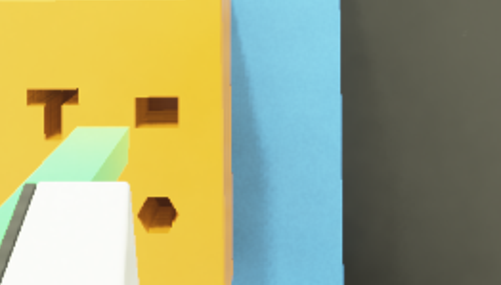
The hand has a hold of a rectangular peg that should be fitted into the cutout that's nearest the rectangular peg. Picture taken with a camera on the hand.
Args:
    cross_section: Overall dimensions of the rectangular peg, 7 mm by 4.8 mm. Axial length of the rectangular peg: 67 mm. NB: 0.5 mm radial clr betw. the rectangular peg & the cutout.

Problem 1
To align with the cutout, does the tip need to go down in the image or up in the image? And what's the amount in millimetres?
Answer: Down, 4.6 mm
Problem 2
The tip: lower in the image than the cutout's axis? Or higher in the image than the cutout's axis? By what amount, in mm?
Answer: Higher, 4.6 mm
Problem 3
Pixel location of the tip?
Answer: (102, 144)
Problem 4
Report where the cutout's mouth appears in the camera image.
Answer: (156, 112)
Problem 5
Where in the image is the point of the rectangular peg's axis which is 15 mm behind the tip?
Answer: (79, 174)
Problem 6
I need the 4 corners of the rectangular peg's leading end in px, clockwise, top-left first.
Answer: (77, 127), (128, 127), (128, 161), (76, 161)
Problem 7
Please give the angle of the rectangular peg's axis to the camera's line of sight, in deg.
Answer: 16.8°
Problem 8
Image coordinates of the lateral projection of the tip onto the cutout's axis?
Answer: (110, 177)
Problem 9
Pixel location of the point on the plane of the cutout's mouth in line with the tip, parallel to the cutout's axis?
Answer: (151, 87)
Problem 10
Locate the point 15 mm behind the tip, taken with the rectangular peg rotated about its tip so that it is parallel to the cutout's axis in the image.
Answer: (76, 175)
